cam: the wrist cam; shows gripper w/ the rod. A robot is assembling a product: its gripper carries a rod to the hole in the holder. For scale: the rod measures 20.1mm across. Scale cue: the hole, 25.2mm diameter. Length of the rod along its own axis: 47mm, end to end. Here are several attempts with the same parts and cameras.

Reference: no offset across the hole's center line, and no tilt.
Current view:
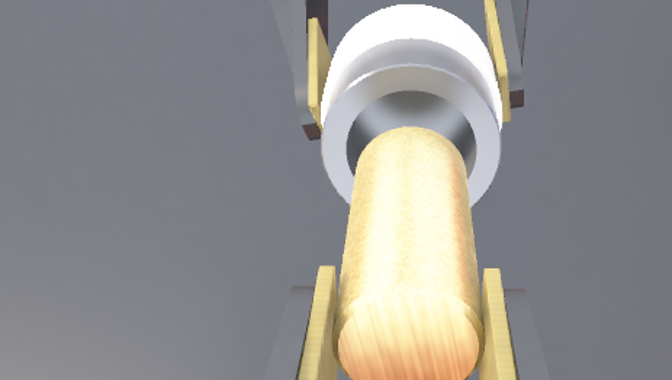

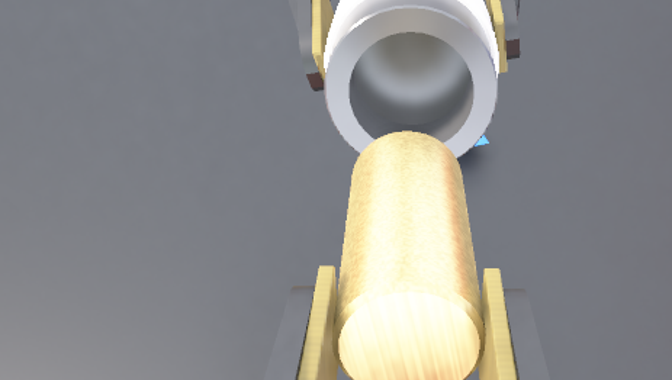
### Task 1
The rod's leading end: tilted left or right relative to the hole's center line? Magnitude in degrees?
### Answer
1.0° left
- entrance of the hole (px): [411, 94]
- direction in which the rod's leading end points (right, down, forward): [-0.04, -0.57, 0.82]
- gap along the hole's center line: 21.3 mm

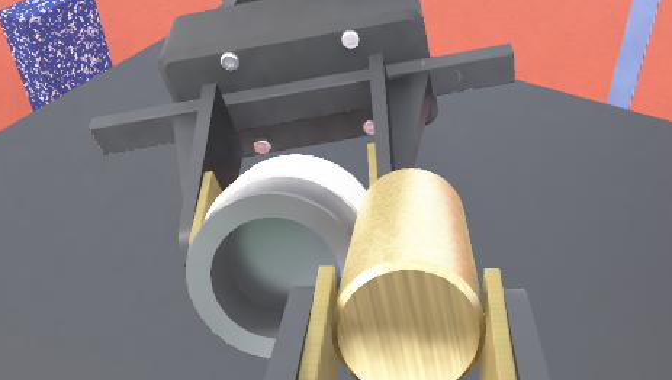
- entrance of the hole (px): [276, 279]
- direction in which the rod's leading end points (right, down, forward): [-0.02, -0.38, 0.92]
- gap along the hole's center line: 0.7 mm

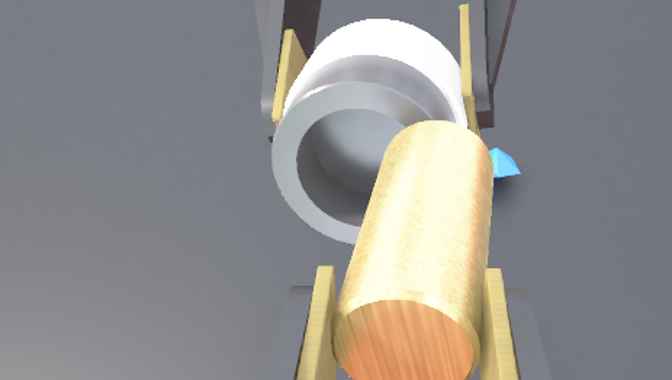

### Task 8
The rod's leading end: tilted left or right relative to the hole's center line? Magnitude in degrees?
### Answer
0.8° right
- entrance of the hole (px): [362, 171]
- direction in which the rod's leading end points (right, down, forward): [0.11, -0.62, 0.78]
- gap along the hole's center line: 3.6 mm

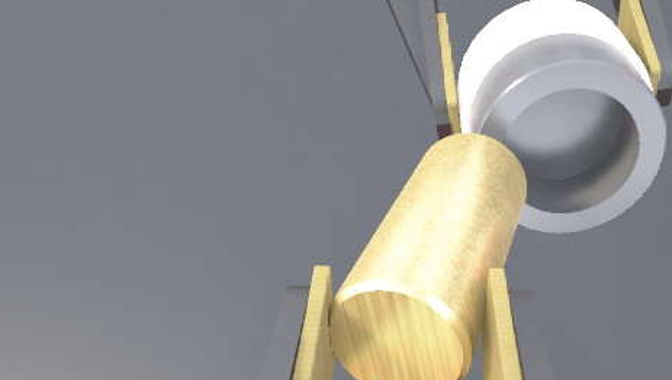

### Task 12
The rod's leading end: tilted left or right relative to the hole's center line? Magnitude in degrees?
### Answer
15.2° right
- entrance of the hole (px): [569, 154]
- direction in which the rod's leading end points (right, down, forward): [0.26, -0.55, 0.79]
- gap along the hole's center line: 2.7 mm
